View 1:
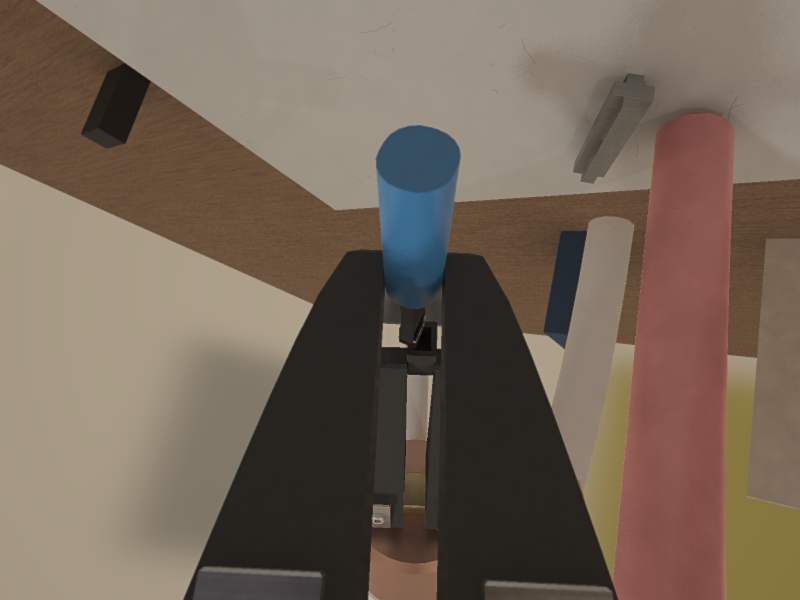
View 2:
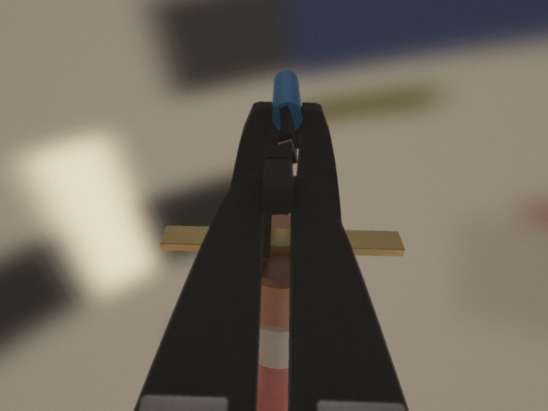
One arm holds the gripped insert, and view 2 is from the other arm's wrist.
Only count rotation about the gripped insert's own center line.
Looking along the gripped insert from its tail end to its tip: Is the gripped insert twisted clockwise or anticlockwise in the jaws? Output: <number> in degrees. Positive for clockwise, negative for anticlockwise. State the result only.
21

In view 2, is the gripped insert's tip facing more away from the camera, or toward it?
Toward

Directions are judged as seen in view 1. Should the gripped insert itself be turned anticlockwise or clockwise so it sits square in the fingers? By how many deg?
Anticlockwise, 21 degrees

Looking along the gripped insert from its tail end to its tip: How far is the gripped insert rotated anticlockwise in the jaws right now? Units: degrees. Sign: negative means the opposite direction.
-21
